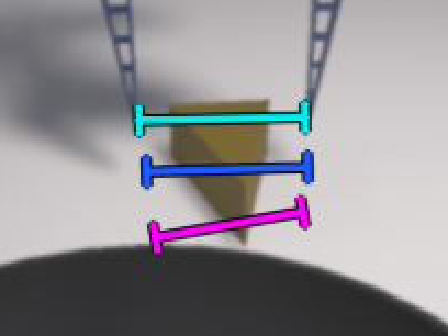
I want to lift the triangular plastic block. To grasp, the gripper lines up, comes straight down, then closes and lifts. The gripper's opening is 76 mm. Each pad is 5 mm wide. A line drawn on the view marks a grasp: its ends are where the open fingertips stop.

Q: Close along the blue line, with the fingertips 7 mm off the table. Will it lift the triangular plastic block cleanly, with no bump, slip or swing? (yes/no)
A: yes
